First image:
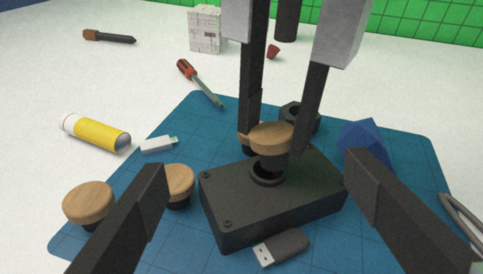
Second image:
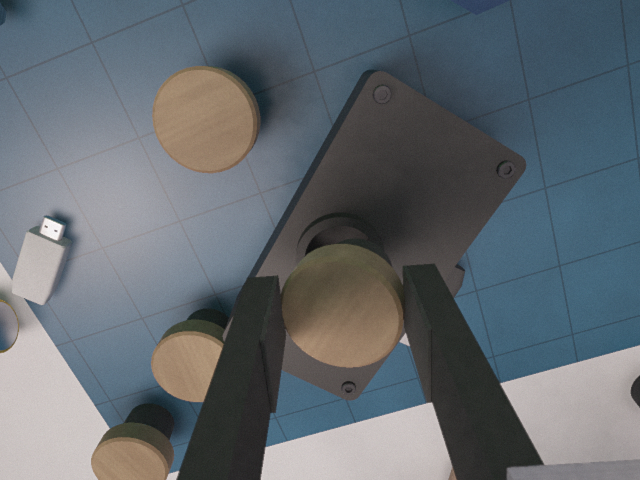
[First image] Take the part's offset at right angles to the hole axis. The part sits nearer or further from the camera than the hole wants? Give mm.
Nearer, 1.7 mm.
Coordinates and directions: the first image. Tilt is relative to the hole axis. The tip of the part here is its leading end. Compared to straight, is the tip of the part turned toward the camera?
Yes
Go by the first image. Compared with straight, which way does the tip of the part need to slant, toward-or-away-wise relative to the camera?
Away from the camera
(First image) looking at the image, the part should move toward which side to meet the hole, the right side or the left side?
the left side
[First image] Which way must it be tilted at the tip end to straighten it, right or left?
left
